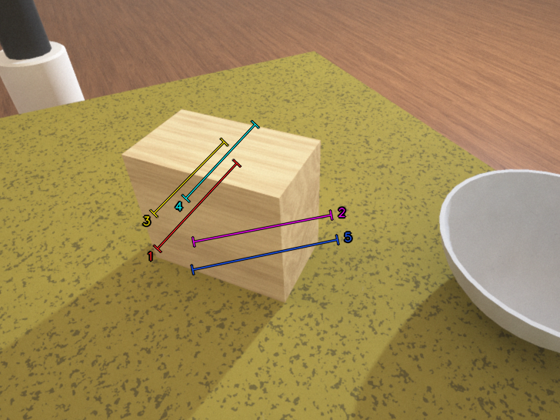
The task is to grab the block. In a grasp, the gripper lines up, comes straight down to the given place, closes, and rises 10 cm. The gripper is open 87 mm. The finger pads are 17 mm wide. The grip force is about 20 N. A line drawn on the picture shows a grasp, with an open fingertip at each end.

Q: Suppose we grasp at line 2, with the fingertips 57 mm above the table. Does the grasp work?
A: No.
